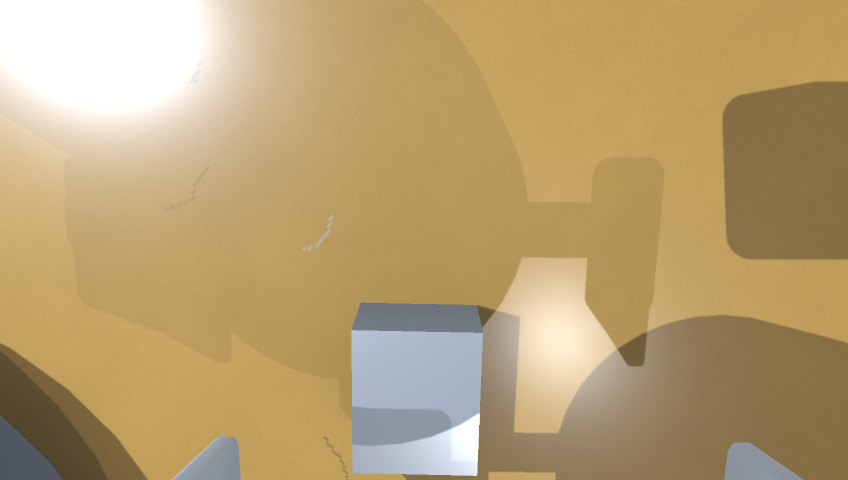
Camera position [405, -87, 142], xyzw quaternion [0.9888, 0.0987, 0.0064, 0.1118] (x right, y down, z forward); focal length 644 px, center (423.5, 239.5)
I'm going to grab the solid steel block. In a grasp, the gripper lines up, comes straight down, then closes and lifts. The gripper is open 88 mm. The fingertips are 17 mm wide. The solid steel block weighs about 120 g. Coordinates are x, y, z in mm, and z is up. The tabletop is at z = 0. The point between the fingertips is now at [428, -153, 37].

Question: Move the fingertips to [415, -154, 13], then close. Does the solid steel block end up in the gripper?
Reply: Yes.
